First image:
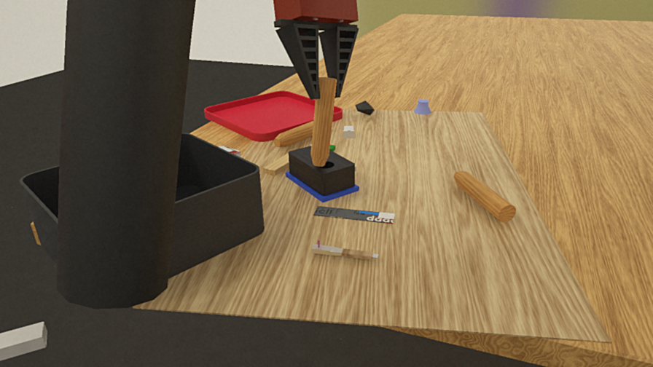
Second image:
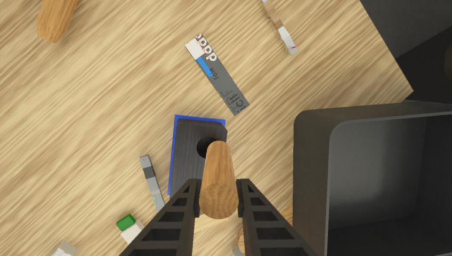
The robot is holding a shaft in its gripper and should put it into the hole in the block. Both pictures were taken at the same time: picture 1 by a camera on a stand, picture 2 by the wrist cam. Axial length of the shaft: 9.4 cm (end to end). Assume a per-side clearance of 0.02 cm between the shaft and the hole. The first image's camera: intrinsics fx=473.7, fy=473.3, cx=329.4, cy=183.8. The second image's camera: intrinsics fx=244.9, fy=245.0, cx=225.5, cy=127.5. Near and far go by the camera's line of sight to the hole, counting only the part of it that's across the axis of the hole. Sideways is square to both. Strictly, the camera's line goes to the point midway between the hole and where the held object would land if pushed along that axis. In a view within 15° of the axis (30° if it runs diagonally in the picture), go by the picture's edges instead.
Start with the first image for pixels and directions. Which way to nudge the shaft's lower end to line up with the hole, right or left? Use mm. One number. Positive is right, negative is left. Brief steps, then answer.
Tip at (318, 164), hole at (325, 164)
Gap along the axis ≈ 3.1 mm
Pushed straight in, it lands at (318, 167)
Its miss has a component of 6.4 px left
Scale that way ≈ 0.9 px/mm
Offset = 6.4 / 0.9 = 7.1 mm
Answer: 7.1
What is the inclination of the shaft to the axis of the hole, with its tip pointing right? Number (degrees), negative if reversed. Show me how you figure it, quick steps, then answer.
Tip at (318, 164)
50 mm back along its center line: (323, 120)
If it were straight, that would be at (317, 121)
The difference has a component of 5.3 px right
At about 0.95 px/mm, that's 5.3 / 0.95 = 5.6 mm
Its back end leans asin(5.6 / 50) = 6° that way, so its tip points left
Answer: -6
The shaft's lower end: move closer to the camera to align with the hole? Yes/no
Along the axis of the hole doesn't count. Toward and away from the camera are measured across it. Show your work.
The first image: tip at (318, 164), hole at (325, 164)
The second image: tip at (218, 148), hole at (207, 147)
Let g be the gap along the axis, d the offset away from the first image's camera, and s the offset to the right in the first image
s ≈ -7.1 mm
In the first image it looks 0.3 mm out along the axis: 0.91 g + 0.41 d = 0.3
In the second image it looks 8.9 mm across the axis (right is positive): -0.86 d - 0.51 s = 8.9
Solving: g = 3.1 mm, d = -6.1 mm
Answer: No
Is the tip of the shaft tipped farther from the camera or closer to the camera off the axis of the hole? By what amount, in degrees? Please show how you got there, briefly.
If it were straight, the shaft would be seen about 66° from end-on
It's seen about 72° from end-on
Its back end leans 72 - 66 = 6° farther from the camera, so its tip points closer to the camera
Answer: Closer, 6°
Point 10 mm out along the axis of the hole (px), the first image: (325, 156)
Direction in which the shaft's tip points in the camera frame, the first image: [-0.10, 0.93, 0.35]
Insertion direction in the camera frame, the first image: [0.01, 0.90, 0.45]
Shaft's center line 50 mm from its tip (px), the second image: (218, 169)
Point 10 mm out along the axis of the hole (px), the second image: (209, 151)
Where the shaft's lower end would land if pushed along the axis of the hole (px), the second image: (218, 147)
